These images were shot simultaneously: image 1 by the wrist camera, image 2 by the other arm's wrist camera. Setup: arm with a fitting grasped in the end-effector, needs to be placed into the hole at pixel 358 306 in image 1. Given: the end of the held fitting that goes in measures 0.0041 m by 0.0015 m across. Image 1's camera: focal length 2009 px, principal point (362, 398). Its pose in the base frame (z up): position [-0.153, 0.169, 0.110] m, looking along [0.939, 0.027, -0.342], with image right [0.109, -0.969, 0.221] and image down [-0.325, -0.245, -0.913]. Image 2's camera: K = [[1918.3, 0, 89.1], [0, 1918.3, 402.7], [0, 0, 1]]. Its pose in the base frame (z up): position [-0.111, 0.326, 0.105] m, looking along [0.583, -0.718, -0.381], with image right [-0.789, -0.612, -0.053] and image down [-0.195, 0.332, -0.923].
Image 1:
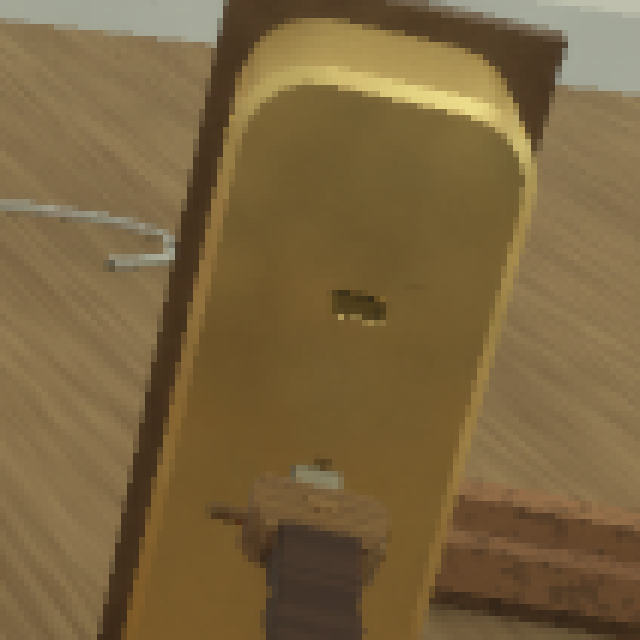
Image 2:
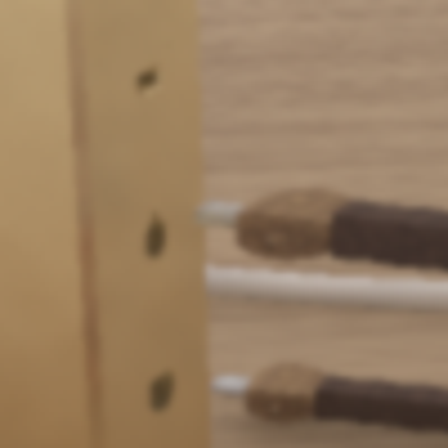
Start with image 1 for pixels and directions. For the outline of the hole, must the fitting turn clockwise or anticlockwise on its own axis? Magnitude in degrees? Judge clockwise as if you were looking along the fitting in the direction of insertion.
Can't tell exactly from this view: probably between 16.0 degrees clockwise and 12.0 degrees anticlockwise. A closer look or another angle would help.

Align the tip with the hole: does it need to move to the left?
No

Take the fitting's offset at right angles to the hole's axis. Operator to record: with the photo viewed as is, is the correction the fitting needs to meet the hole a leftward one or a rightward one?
Rightward

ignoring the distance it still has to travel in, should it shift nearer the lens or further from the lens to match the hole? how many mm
nearer the lens, 12.3 mm

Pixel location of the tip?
(315, 476)

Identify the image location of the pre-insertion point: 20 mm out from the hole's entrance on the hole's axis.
(360, 393)

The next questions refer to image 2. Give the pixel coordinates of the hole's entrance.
(149, 80)

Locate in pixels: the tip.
(203, 212)

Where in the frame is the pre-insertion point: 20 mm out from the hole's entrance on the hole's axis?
(335, 95)

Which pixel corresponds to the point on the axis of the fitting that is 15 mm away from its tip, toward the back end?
(342, 228)

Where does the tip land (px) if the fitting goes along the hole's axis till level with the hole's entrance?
(151, 206)

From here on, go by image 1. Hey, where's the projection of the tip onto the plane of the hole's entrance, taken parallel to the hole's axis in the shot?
(316, 448)
